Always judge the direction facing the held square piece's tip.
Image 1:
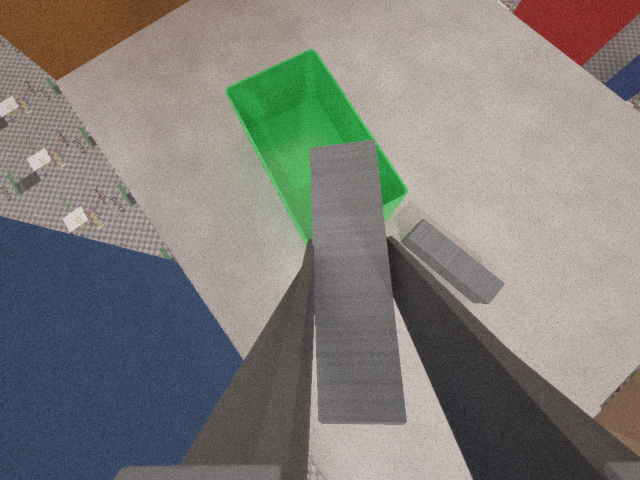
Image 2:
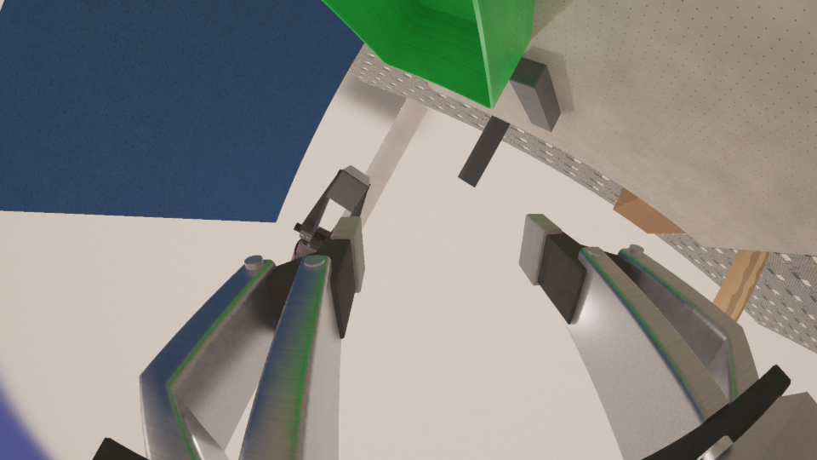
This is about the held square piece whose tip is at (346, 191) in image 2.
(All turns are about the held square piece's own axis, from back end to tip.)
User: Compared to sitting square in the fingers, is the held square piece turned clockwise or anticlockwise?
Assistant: Clockwise
